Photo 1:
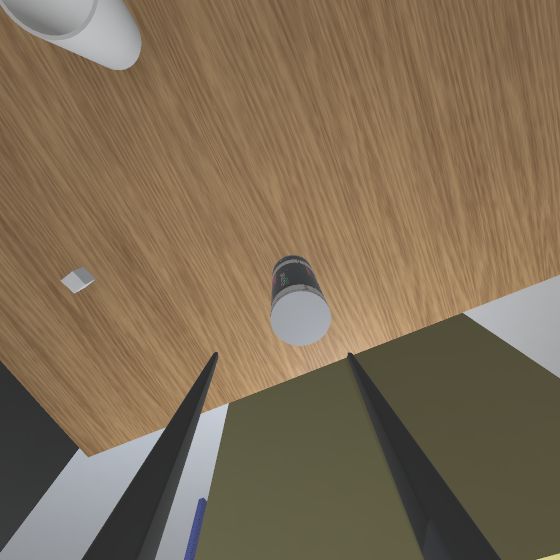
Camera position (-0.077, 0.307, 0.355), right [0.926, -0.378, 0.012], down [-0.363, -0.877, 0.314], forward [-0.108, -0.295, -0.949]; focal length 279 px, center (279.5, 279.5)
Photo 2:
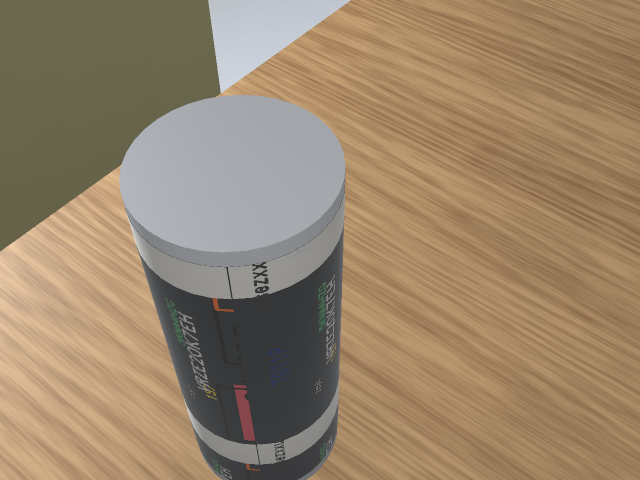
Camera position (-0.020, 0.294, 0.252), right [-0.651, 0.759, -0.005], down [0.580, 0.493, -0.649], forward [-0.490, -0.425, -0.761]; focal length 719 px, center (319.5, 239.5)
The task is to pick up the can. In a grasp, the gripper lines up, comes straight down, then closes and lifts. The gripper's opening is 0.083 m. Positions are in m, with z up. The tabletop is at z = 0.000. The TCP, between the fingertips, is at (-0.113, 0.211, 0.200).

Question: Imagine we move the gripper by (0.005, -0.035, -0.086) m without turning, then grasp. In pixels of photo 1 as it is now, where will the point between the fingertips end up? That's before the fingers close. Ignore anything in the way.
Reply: (299, 331)

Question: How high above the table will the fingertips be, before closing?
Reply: 0.114 m

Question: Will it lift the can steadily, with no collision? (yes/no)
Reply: no
